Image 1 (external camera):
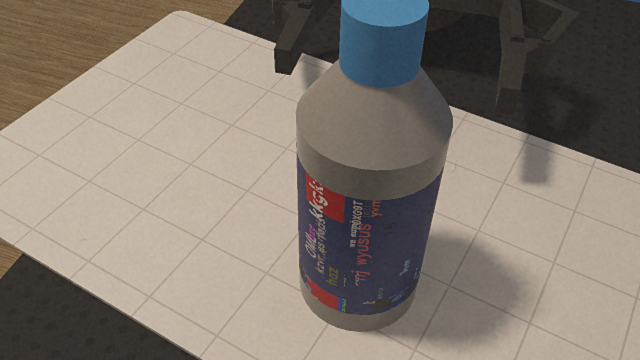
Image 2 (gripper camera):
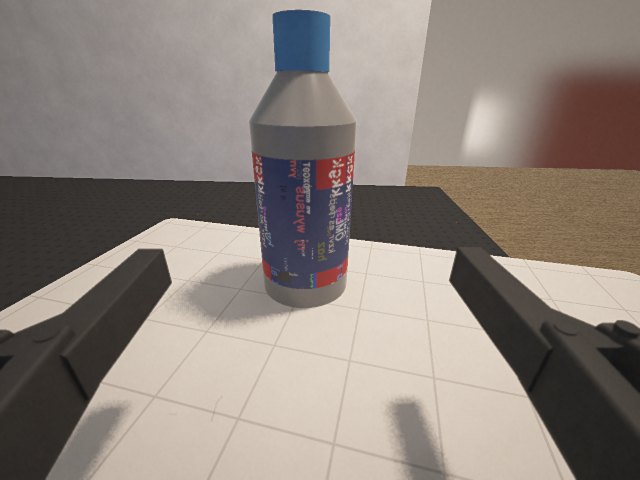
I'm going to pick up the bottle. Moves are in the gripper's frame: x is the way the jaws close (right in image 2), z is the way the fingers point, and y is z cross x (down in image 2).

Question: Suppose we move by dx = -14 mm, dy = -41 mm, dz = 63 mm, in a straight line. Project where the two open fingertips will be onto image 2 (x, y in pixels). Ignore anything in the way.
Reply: [174, 129] and [391, 131]

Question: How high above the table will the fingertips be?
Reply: 106 mm

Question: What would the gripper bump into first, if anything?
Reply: Nothing

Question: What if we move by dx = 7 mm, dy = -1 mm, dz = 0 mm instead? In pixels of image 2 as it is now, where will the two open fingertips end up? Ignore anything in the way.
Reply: [186, 263] and [471, 262]

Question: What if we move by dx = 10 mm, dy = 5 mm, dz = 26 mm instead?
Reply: [217, 244] and [449, 243]

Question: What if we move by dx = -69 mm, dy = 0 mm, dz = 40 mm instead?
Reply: [62, 223] and [284, 222]

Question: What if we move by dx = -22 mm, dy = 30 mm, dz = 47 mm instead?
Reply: [177, 265] and [369, 264]
